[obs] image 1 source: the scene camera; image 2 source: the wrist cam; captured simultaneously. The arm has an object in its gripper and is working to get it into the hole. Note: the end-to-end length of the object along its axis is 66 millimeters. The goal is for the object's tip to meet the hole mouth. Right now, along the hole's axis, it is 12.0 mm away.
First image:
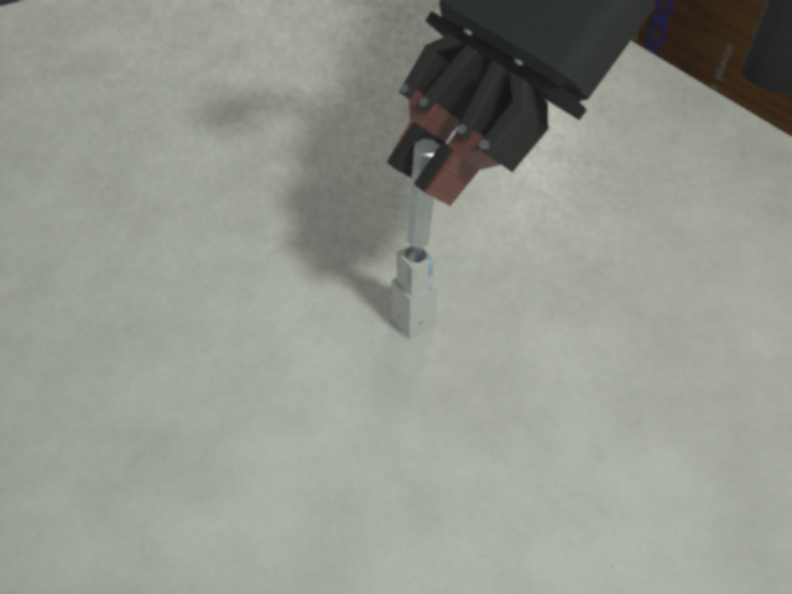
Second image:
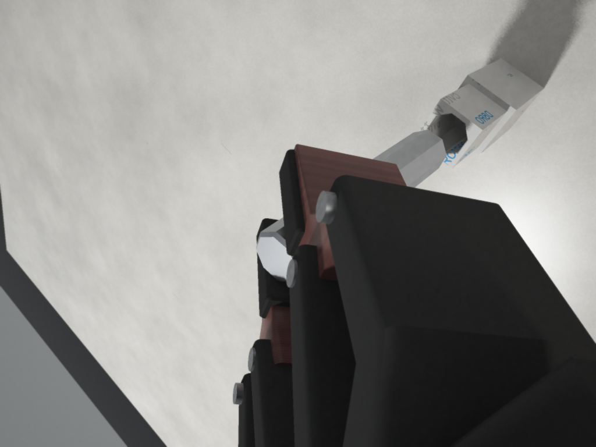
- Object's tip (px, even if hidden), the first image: [418, 240]
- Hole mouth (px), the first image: [415, 254]
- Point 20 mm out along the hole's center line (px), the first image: [416, 228]
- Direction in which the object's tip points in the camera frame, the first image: [-0.04, 0.62, 0.78]
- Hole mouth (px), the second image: [446, 134]
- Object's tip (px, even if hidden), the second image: [427, 149]
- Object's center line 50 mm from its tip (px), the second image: [323, 224]
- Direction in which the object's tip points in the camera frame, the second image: [0.64, -0.44, 0.63]
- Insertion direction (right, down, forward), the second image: [0.61, -0.40, 0.68]
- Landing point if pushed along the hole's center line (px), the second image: [443, 138]
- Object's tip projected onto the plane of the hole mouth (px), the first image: [417, 256]
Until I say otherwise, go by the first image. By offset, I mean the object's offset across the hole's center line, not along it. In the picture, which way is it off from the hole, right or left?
right
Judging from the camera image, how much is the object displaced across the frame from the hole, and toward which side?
0.9 mm toward the right
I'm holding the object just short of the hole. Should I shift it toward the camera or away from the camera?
I should shift it away from the camera.
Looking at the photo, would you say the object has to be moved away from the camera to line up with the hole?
Yes
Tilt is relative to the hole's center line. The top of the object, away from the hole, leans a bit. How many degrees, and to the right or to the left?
2° to the right
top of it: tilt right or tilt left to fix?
left
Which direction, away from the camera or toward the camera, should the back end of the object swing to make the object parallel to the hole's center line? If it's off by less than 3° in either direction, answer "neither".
Away
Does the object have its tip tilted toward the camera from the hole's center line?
No
